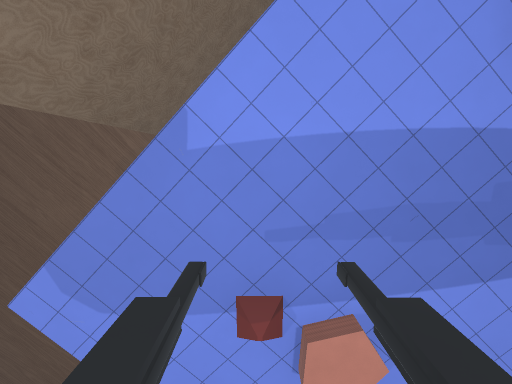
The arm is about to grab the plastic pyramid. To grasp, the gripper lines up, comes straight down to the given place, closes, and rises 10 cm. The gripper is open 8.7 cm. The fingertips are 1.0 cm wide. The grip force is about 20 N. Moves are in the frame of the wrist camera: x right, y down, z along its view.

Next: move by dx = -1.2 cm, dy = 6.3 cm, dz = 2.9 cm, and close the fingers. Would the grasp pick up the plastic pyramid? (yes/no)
no

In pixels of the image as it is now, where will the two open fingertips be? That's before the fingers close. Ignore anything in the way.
(199, 334) and (308, 334)

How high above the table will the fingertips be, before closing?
2.4 cm

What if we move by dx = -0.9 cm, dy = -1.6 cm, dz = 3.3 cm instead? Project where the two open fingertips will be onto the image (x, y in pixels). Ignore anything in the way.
(204, 235) and (310, 235)
